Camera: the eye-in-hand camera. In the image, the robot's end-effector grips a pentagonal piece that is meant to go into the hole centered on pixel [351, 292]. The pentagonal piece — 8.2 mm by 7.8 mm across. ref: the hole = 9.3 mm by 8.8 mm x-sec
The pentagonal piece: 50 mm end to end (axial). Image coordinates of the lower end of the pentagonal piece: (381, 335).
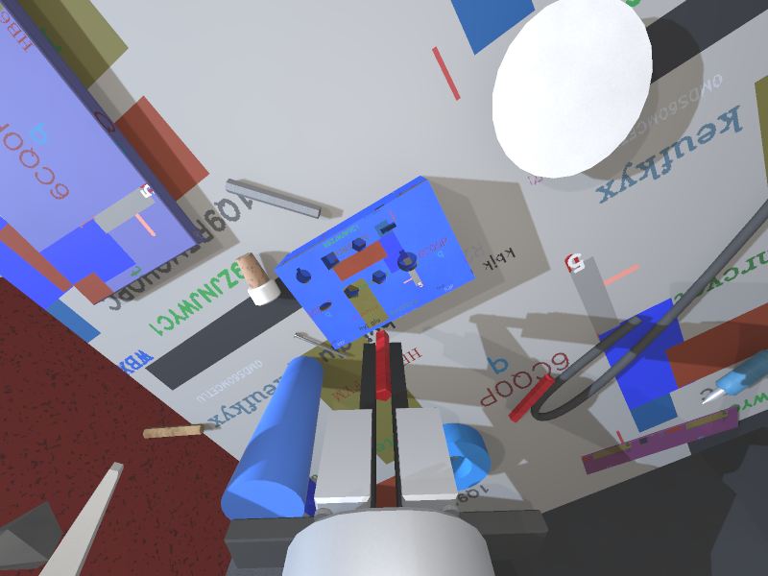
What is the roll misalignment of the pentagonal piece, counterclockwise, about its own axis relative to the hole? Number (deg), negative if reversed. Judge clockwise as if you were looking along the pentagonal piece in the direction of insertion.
-29
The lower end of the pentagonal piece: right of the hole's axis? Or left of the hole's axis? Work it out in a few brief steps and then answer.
Tip at (381, 335), hole at (351, 292)
Gap along the axis ≈ 3.8 mm
Pushed straight in, it lands at (381, 331)
Its miss has a component of 31.4 px right
Scale that way ≈ 1.65 px/mm
Offset = 31.4 / 1.65 = 19.0 mm
=> right
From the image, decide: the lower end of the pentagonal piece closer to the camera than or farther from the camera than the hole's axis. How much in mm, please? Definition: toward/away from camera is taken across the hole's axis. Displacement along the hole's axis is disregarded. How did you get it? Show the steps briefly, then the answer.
Tip at (381, 335), hole at (351, 292)
Gap along the axis ≈ 3.8 mm
Pushed straight in, it lands at (381, 331)
Its miss has a component of 38.4 px farther from the camera
Scale that way ≈ 1.45 px/mm
Offset = 38.4 / 1.45 = 26.5 mm
=> 26.5 mm farther
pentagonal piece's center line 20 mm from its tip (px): (382, 355)
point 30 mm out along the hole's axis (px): (348, 317)
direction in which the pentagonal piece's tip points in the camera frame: [-0.02, -0.44, 0.90]
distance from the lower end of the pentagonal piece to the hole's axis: 32.6 mm
